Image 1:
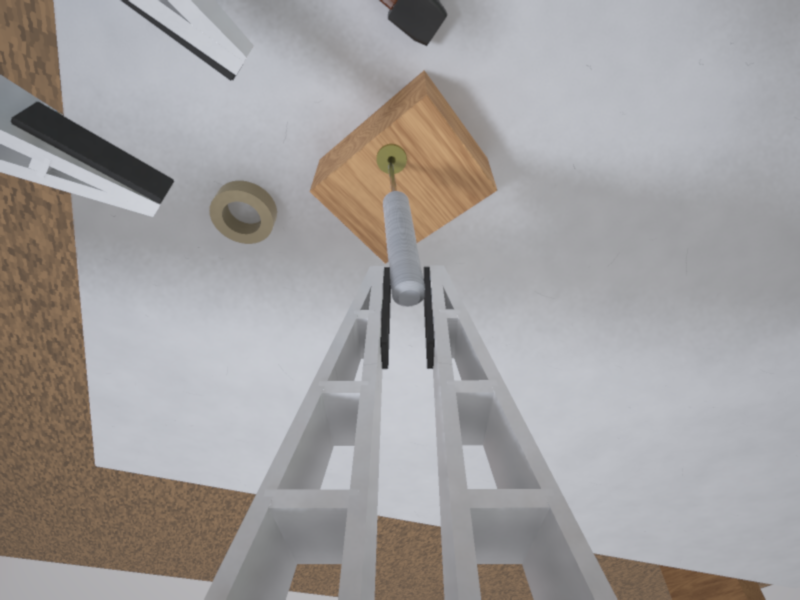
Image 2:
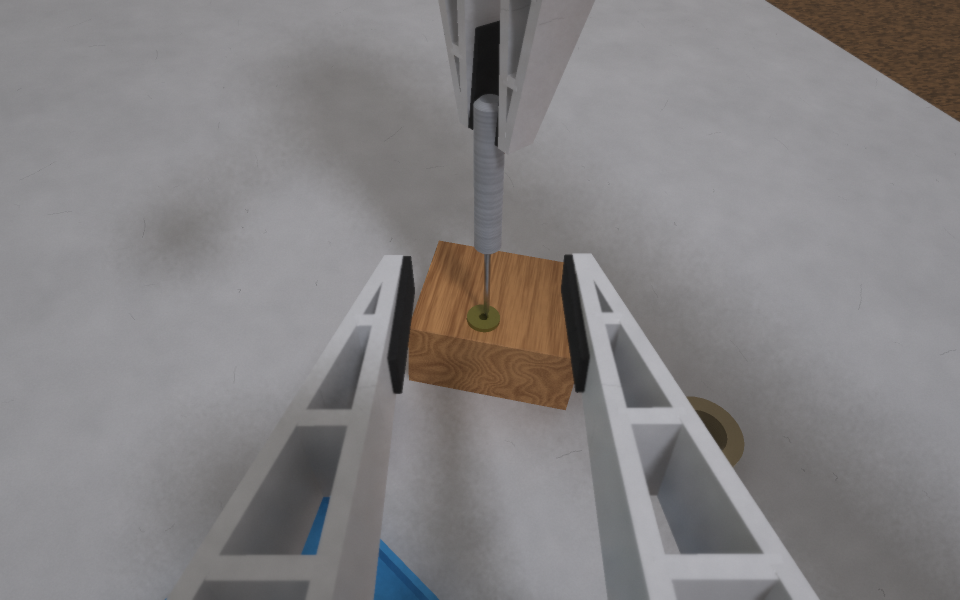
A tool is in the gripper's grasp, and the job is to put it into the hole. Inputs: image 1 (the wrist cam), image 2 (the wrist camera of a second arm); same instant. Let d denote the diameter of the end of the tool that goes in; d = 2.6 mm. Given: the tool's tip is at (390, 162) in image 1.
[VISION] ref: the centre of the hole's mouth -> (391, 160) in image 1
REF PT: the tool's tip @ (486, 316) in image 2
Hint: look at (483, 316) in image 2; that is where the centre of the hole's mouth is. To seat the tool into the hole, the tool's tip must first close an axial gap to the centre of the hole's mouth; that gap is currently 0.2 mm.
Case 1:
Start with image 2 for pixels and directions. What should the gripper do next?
Tilt the tool's rear end 4.2° right and 2.5° towards the camera, pivoting on its tip. Move the tool 1.2 mm left. Then push it straight in.
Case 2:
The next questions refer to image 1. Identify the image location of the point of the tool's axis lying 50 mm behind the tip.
(397, 216)
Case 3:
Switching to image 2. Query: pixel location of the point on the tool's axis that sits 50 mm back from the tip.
(488, 222)
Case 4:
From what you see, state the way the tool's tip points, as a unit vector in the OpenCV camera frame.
[0.00, 0.73, 0.69]
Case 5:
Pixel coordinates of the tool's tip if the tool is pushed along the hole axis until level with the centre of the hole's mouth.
(486, 316)
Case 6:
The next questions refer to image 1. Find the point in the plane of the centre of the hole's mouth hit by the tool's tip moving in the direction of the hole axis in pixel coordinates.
(390, 162)
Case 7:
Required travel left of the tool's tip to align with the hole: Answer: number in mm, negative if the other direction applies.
-0.6
